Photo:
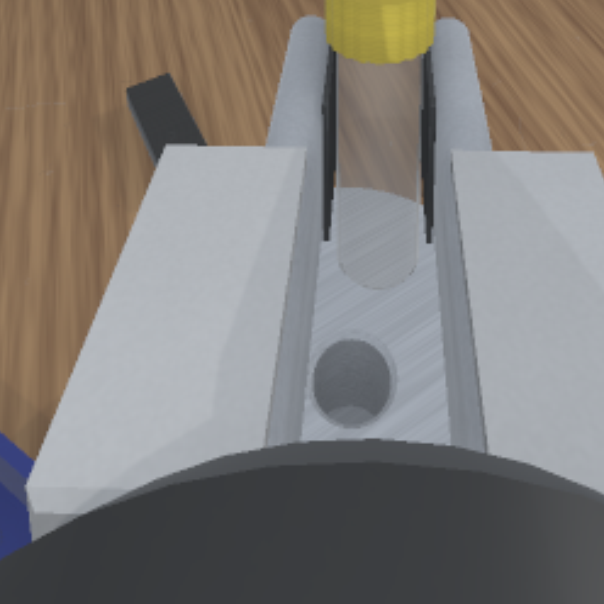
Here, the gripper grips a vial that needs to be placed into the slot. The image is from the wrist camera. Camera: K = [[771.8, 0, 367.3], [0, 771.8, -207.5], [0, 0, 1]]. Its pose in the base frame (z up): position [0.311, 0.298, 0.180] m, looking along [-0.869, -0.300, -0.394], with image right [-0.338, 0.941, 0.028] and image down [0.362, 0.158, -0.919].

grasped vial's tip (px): [377, 258]
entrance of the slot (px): [351, 376]
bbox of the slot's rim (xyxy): [312, 335, 391, 420]
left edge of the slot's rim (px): [312, 373]
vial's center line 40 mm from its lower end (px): [379, 40]
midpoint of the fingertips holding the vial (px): [379, 75]
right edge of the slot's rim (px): [391, 378]
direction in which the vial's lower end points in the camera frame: [-0.01, 0.97, 0.23]
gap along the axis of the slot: 31.9 mm
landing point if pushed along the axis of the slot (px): [371, 377]
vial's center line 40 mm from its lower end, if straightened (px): [386, 70]
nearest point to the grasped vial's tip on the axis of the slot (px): [355, 256]
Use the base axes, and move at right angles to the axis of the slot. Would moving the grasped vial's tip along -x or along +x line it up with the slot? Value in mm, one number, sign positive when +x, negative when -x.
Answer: 1.0
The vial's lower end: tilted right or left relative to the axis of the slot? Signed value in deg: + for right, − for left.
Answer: 2
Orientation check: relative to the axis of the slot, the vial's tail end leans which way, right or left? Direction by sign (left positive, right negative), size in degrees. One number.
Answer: 2
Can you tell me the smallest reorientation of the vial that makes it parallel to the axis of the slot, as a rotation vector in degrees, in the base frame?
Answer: [-5, 9, 0]
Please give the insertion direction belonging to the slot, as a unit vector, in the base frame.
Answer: [0.00, 0.00, -1.00]
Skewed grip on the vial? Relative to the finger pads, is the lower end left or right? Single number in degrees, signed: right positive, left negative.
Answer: 0
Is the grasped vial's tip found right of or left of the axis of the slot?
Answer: right
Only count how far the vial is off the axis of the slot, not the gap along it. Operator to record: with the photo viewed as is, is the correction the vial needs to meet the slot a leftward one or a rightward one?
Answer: Leftward
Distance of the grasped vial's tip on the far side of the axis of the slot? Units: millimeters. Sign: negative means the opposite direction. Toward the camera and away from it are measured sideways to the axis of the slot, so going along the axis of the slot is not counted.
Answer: -0.1
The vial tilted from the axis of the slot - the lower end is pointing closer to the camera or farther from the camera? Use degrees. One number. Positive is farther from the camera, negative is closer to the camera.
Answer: -10
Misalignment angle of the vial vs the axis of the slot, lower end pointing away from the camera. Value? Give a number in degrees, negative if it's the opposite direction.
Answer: -10
